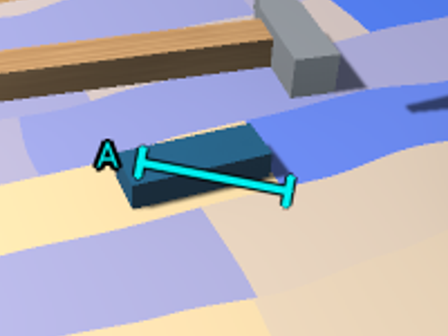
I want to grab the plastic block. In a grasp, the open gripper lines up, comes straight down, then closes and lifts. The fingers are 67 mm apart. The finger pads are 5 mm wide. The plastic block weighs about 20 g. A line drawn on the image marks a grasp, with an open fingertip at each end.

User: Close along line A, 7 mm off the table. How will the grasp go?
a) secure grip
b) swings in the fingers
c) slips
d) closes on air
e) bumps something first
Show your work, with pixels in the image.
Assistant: Open fingertips: (140, 162) and (288, 191)
Way in: a finger hits the plastic block at (139, 153).
Answer: e
